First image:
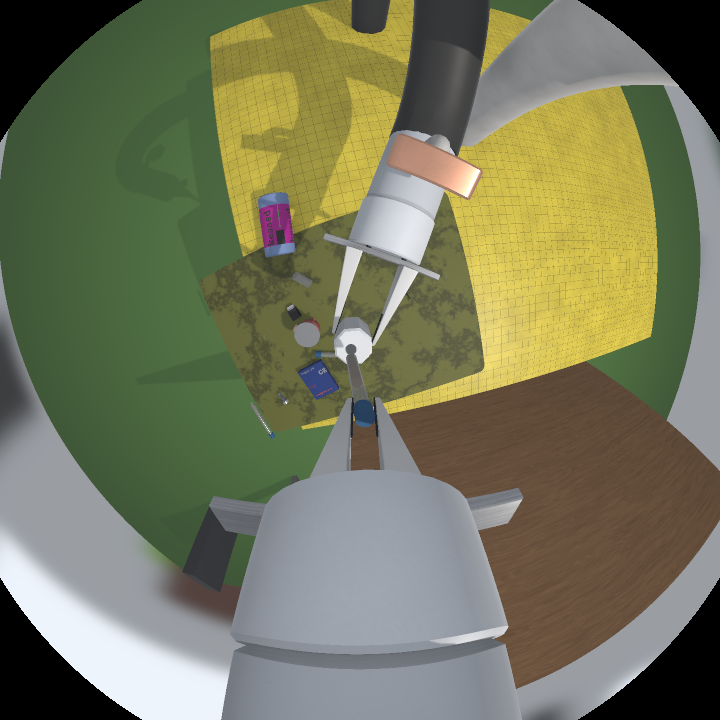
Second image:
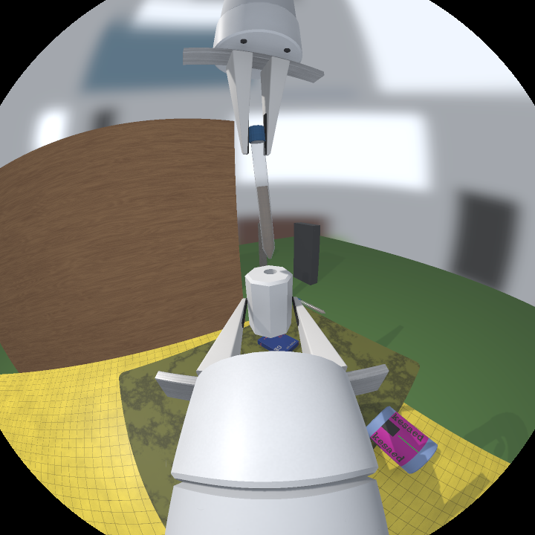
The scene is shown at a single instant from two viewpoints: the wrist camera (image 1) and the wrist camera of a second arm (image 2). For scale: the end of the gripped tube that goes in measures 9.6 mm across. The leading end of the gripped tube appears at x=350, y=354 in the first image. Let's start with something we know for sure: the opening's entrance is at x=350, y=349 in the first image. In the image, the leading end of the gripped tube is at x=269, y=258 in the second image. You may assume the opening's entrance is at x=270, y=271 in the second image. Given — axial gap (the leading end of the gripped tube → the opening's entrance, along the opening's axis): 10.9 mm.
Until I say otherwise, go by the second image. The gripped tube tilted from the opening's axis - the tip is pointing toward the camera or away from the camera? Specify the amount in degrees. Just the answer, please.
away, 2°
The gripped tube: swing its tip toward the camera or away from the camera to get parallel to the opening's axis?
toward
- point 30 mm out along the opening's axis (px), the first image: x=351, y=361
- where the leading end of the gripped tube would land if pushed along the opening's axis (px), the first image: x=350, y=350
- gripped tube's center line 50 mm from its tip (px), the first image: x=355, y=378
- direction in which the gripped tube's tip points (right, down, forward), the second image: [0.10, 0.91, 0.39]
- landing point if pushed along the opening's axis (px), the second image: x=270, y=270
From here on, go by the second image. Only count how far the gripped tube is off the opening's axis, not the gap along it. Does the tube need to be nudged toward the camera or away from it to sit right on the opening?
Toward it
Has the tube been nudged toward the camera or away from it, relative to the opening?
Away from it
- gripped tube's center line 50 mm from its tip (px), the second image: x=263, y=195
